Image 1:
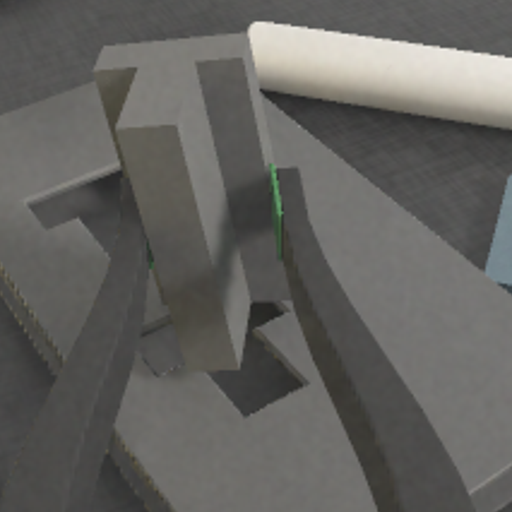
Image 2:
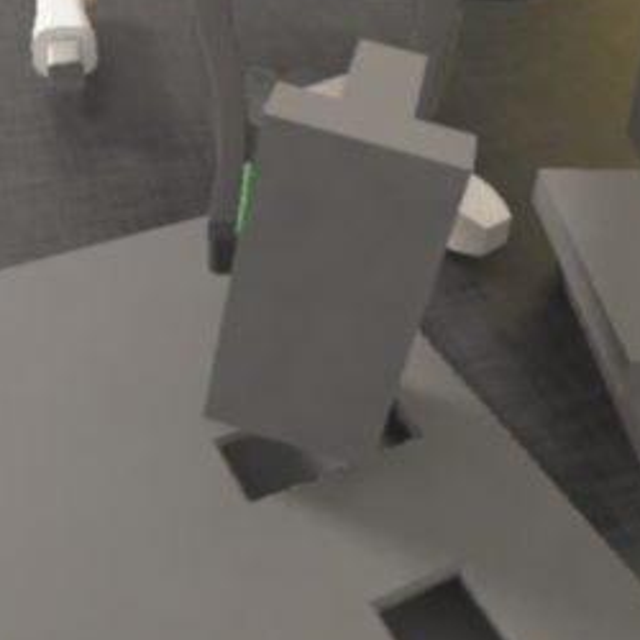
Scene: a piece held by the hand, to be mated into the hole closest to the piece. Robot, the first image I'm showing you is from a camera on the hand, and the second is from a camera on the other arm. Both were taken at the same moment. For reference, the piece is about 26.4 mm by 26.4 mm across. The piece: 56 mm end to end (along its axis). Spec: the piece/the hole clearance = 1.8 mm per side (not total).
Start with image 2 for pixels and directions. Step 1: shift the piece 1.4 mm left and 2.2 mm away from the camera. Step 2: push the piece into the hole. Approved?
No. Swing the piece's rear end 8 degrees left, pivoting on its lower end. Turn it 40 degrees counterclockwise, as seen from its rear end. Then make that move, and guide it straight in.
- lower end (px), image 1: [223, 320]
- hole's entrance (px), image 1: [231, 350]
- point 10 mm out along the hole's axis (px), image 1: [229, 316]
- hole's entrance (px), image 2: [293, 398]
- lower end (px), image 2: [302, 380]
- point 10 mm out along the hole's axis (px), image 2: [295, 355]
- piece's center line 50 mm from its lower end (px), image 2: [370, 129]
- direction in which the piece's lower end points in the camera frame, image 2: [-0.16, 0.84, 0.52]
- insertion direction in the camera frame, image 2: [-0.03, 0.87, 0.49]
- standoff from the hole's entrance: 6.6 mm
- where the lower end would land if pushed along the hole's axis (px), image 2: [300, 409]
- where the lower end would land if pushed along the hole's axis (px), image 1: [224, 343]
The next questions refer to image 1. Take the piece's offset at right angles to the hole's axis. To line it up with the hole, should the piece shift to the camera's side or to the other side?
the camera's side
